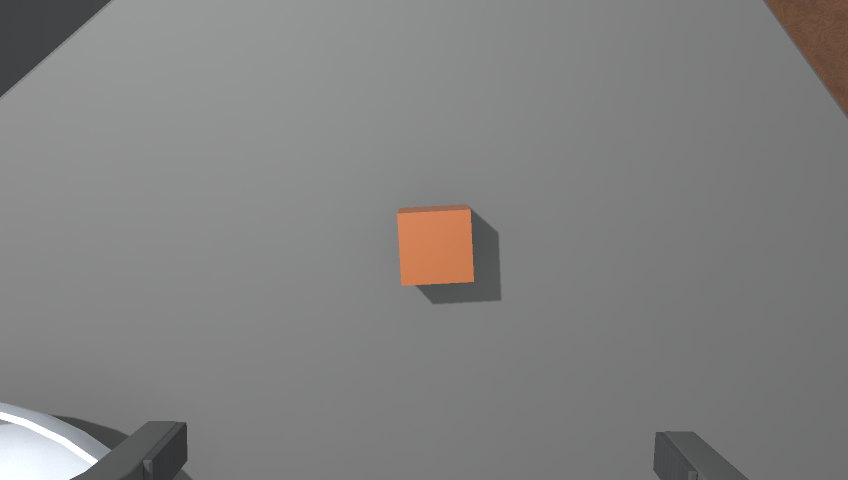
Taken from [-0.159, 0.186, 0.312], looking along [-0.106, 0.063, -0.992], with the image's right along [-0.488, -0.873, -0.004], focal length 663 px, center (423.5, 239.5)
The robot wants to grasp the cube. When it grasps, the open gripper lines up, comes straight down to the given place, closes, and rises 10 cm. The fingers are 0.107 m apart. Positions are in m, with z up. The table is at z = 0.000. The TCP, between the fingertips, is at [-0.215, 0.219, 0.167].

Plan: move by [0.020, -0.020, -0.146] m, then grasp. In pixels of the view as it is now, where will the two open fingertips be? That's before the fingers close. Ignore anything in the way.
[319, 242] and [561, 247]

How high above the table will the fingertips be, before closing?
0.021 m

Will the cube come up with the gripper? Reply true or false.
true

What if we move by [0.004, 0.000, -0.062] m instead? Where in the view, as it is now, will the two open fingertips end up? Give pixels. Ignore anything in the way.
[250, 348] and [582, 354]

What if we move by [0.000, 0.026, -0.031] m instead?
[146, 436] and [530, 444]

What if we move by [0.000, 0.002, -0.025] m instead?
[215, 405] and [615, 413]
